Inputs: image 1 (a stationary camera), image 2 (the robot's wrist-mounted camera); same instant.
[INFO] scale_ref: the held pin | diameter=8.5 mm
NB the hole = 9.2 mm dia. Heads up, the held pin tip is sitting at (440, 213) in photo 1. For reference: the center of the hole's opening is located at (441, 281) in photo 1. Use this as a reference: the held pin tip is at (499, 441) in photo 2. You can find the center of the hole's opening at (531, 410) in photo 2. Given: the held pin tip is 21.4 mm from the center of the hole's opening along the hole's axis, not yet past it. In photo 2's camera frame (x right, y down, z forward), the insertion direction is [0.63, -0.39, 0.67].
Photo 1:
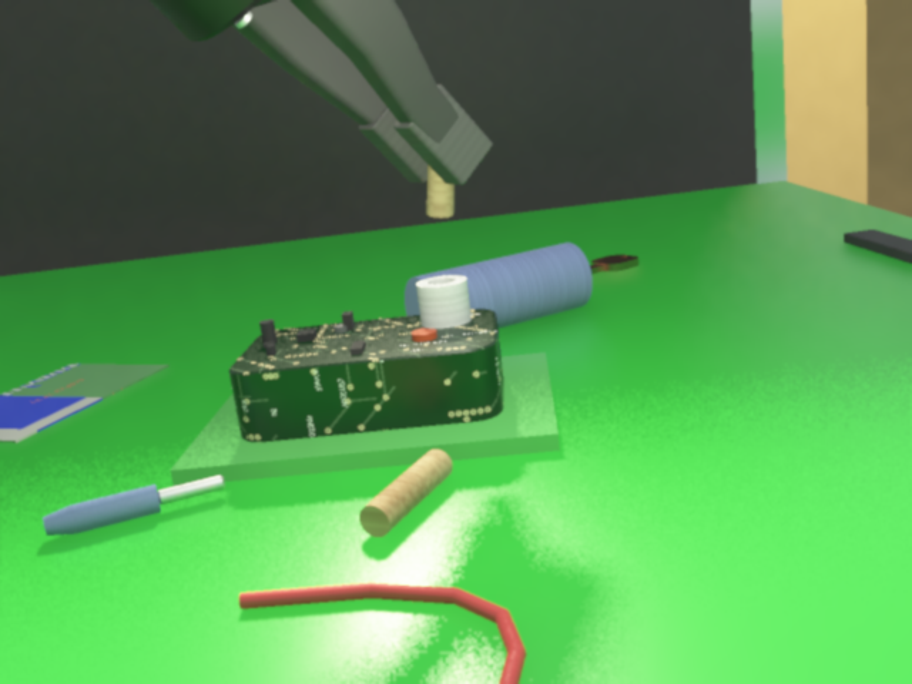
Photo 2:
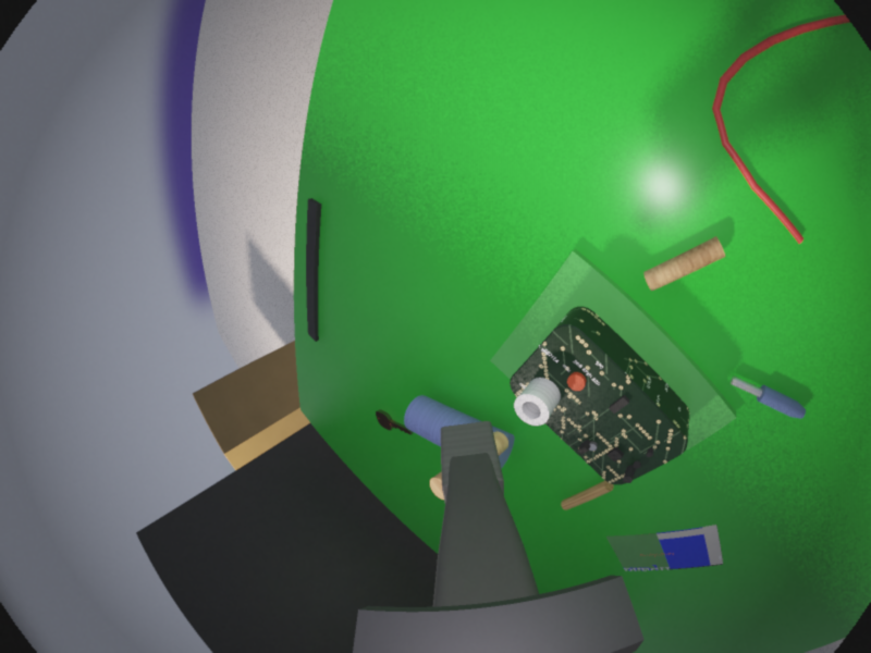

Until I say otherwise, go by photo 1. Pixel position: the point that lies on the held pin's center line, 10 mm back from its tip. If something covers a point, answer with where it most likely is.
(440, 183)
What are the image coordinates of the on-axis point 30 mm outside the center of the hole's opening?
(429, 189)
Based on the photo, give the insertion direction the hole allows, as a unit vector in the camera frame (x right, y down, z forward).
[0.12, 0.96, 0.26]
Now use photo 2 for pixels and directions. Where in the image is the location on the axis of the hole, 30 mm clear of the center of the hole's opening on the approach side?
(495, 456)
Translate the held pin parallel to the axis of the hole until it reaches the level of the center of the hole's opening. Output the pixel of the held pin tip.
(523, 410)
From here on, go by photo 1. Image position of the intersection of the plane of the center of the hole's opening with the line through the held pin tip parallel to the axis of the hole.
(448, 278)
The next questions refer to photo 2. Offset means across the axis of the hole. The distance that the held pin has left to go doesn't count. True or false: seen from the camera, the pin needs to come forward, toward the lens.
True
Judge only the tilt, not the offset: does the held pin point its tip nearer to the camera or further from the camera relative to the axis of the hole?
Further
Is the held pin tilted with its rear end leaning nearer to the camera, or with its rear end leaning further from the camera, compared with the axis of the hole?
Nearer
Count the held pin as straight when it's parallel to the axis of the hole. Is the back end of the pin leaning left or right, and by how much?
Left, 7°
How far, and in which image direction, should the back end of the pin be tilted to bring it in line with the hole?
7° to the right
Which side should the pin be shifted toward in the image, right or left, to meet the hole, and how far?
Right, 2.5 mm
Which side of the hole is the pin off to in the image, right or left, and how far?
Left, 2.5 mm
